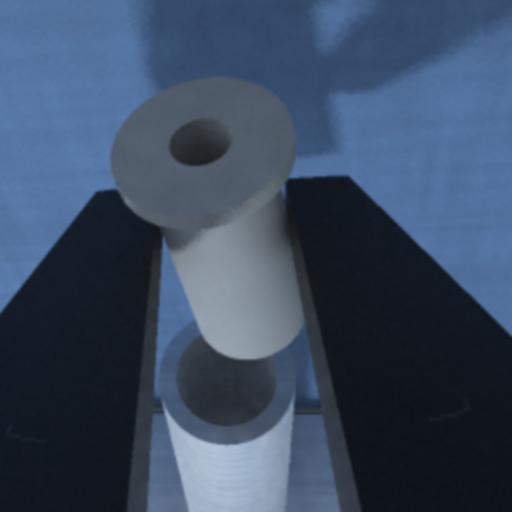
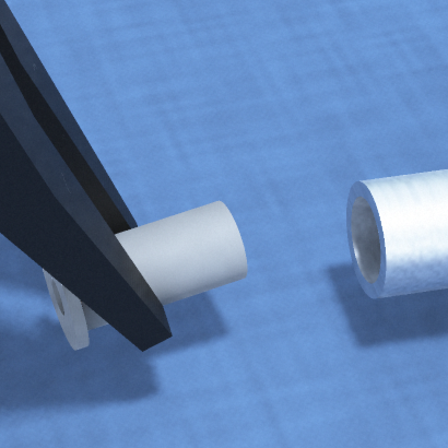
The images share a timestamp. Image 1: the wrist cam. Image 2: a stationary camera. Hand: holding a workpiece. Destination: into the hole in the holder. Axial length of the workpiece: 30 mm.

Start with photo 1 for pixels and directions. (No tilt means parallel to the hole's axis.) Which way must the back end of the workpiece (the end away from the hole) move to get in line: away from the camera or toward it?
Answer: Toward it
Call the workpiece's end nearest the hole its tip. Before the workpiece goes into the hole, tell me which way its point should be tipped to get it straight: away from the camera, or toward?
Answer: Away
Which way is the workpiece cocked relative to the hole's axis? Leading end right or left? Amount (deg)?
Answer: right, 9°
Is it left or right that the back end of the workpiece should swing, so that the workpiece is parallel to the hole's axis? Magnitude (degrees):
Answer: right, 9°
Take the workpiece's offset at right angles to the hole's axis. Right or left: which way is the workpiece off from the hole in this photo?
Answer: It's off to the right.
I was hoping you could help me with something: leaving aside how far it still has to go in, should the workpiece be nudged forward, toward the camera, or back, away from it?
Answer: back
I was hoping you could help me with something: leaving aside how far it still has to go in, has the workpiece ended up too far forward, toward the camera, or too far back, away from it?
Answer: forward
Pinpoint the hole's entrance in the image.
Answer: [226, 375]
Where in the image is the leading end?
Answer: [251, 308]
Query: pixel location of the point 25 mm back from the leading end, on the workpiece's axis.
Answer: [210, 173]
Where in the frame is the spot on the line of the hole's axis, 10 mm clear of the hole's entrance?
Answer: [224, 344]
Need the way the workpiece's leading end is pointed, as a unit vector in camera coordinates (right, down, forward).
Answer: [0.20, 0.70, 0.68]
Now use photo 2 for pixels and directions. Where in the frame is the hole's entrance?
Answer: [365, 239]
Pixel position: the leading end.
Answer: [230, 239]
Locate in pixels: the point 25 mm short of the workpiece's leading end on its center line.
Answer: [85, 287]
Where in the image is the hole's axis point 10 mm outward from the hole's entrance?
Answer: [305, 248]
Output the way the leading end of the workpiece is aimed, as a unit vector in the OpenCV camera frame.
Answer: [0.94, -0.30, 0.15]
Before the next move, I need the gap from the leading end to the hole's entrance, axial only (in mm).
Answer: 21.4 mm
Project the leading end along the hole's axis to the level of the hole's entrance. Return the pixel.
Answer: [359, 222]
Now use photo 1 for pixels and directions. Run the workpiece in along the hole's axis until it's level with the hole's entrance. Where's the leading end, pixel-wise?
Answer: [252, 379]
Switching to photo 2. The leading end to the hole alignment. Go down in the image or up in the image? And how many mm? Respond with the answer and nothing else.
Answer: down, 3.0 mm
